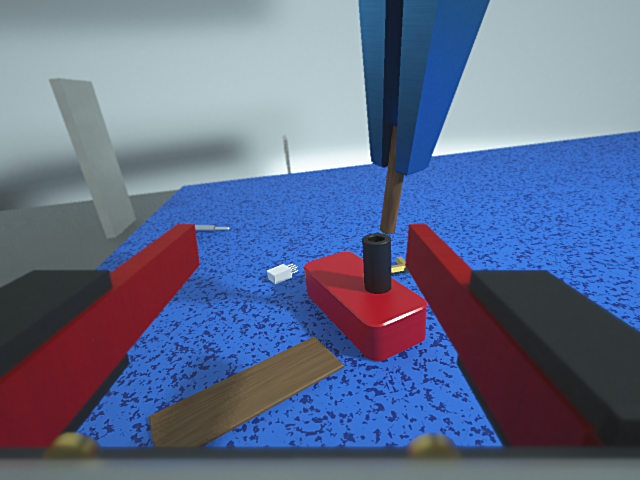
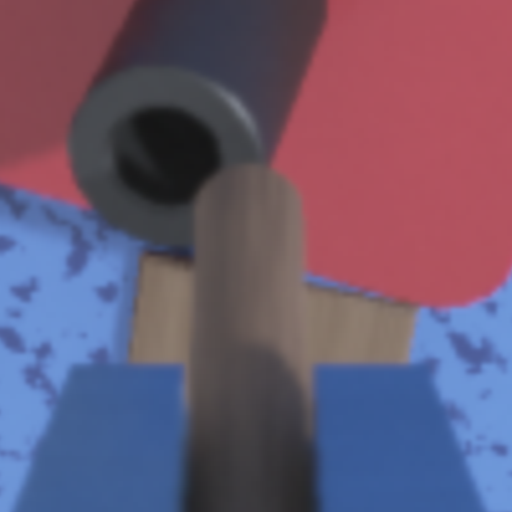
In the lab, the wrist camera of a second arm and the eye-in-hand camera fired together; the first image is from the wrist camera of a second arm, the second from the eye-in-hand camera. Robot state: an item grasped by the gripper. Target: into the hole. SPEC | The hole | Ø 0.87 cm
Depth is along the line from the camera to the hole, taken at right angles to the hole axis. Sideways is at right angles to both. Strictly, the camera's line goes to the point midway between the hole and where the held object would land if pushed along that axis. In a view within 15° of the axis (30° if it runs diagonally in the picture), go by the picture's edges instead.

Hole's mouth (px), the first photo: (376, 238)
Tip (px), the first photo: (387, 231)
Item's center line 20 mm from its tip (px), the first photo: (392, 196)
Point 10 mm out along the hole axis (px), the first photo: (375, 221)
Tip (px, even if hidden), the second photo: (249, 208)
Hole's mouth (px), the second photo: (164, 160)
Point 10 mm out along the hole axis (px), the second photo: (136, 221)
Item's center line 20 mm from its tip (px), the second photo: (249, 346)
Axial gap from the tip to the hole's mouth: 0.63 cm
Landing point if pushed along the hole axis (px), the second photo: (264, 169)
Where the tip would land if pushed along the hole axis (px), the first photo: (387, 241)
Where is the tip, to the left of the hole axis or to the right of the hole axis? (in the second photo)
Right
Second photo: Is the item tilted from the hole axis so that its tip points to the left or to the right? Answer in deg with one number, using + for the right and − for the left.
-10
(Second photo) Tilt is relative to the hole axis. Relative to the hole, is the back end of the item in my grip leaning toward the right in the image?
Yes
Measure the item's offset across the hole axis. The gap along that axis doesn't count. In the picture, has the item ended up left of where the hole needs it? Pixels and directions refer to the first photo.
No
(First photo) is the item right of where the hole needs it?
yes
